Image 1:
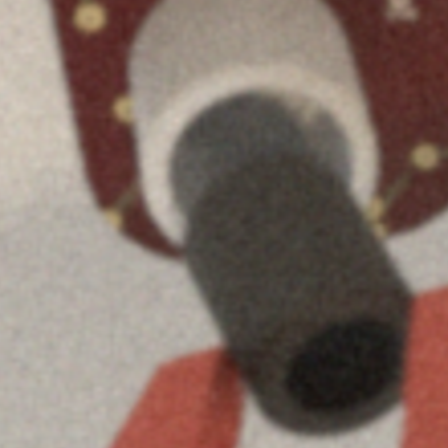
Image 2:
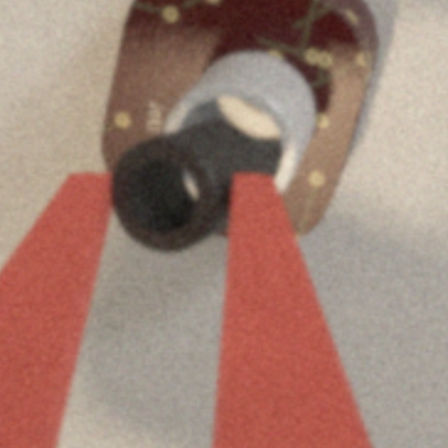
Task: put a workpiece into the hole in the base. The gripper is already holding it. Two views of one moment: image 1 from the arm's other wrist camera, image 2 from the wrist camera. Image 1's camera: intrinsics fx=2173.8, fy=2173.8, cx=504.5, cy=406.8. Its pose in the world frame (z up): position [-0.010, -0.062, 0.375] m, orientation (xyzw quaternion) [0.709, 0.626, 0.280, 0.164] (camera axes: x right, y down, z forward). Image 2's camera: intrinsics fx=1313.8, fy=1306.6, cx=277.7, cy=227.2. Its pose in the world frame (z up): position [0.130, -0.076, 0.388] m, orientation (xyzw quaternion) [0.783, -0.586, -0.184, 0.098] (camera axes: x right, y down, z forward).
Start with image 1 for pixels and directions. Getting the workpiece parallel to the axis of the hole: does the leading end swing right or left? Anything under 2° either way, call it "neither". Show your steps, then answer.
Leading end at [269, 230]
10 mm back along its center line: [316, 316]
If it were straight, that would be at [285, 309]
The difference has a component of 29.5 px right
At about 15.05 px/mm, that's 29.5 / 15.05 = 2.0 mm
Its tail end leans asin(2.0 / 10) = 12° that way, so its leading end points left
Answer: right

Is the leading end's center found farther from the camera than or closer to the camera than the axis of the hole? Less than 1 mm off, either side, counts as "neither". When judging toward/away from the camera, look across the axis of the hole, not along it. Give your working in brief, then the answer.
Image 1: leading end at [269, 230], hole at [261, 172]
Image 2: leading end at [216, 173], hole at [228, 150]
Let g be the gap along the axis, d the offset away from image 1's camera, and s the offset to the right in image 1
s ≈ -0.3 mm
In image 1 it looks 4.1 mm out along the axis: 0.5 g + 0.86 d = 4.1
In image 2 it looks 3.1 mm out along the axis: 0.38 g - 0.87 d + 0.33 s = 3.1
Solving: g = 8.3 mm, d = -0.1 mm
Answer: neither

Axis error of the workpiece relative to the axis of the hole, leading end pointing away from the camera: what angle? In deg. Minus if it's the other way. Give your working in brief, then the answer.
Leading end at [269, 230]
10 mm back along its center line: [316, 316]
If it were straight, that would be at [285, 309]
The difference has a component of 15.5 px farther from the camera
At about 12.44 px/mm, that's 15.5 / 12.44 = 1.2 mm
Its tail end leans asin(1.2 / 10) = 7° that way, so its leading end points closer to the camera
Answer: -7

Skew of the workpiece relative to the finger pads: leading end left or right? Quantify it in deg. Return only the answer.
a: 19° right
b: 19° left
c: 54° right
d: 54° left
b

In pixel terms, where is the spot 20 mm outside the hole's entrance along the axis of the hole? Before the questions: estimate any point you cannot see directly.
[293, 323]

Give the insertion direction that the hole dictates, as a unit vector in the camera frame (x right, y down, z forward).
[-0.19, -0.58, 0.79]

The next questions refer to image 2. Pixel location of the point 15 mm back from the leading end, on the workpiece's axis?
[163, 195]

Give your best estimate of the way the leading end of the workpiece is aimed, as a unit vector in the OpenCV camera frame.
[0.33, -0.20, 0.92]

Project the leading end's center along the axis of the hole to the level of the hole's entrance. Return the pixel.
[230, 151]

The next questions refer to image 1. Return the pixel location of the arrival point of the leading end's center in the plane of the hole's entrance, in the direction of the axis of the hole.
[257, 172]

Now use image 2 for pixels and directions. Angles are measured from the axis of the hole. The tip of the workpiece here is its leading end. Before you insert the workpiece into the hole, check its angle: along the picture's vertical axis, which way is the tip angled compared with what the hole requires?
Down

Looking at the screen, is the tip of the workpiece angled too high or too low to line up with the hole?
Too low
